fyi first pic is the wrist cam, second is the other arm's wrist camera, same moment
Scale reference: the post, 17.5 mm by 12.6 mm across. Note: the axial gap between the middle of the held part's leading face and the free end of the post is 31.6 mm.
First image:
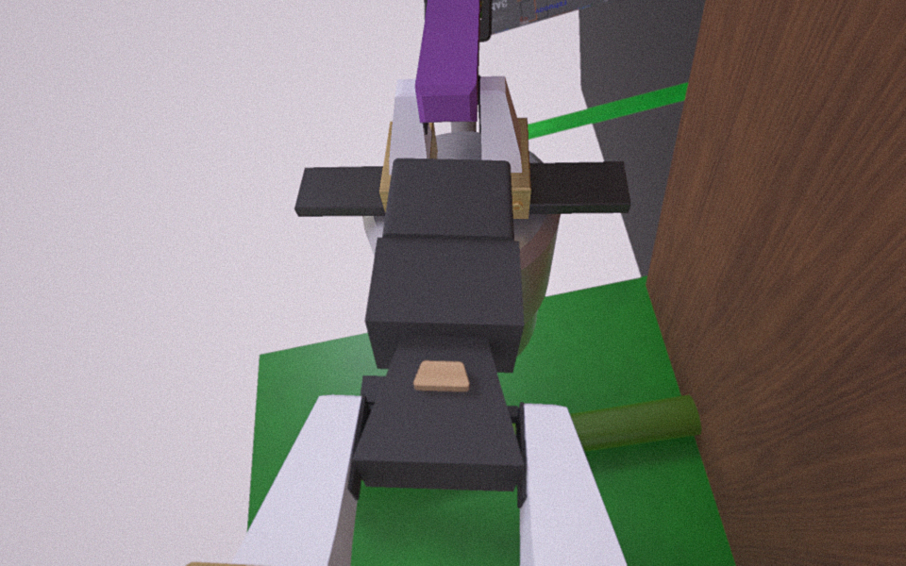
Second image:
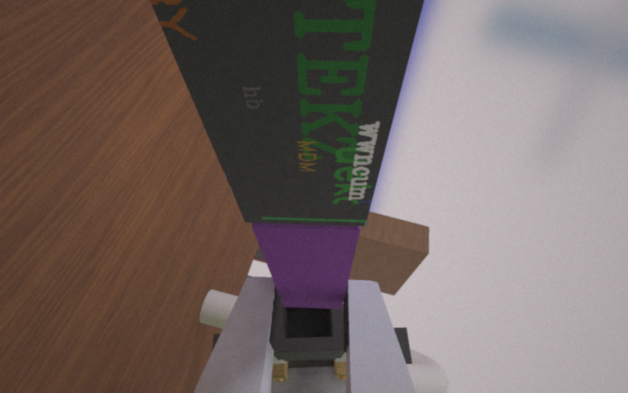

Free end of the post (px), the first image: (446, 108)
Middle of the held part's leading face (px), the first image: (451, 193)
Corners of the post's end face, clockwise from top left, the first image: (421, 96), (469, 94), (470, 120), (425, 121)
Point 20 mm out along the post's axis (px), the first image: (442, 154)
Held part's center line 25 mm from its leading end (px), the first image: (448, 271)
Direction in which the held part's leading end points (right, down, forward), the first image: [0.03, -0.82, 0.58]
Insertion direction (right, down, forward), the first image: [0.05, -0.82, 0.58]
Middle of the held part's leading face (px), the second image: (307, 318)
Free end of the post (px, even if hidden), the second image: (313, 288)
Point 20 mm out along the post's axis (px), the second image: (314, 303)
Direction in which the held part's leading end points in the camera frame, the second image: [0.00, -0.49, -0.87]
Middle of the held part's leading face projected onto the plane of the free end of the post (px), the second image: (304, 298)
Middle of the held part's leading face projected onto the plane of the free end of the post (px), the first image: (456, 117)

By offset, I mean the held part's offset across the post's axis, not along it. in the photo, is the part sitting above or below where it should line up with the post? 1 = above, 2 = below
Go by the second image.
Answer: 2

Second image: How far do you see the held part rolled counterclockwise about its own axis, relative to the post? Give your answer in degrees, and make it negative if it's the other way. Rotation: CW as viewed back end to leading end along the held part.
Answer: -4

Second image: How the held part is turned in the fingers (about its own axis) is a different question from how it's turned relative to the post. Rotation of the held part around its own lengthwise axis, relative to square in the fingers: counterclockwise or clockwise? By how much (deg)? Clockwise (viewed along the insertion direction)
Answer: 0°

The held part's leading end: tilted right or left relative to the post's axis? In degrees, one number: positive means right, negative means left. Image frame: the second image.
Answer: 1

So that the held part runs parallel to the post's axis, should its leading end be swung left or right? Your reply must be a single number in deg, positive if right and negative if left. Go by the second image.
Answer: -1

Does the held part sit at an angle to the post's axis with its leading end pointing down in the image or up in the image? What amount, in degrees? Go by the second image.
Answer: 0°

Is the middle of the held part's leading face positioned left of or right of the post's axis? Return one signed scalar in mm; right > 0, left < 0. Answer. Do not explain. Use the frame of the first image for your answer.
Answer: 3

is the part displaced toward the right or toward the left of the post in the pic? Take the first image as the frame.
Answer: toward the right
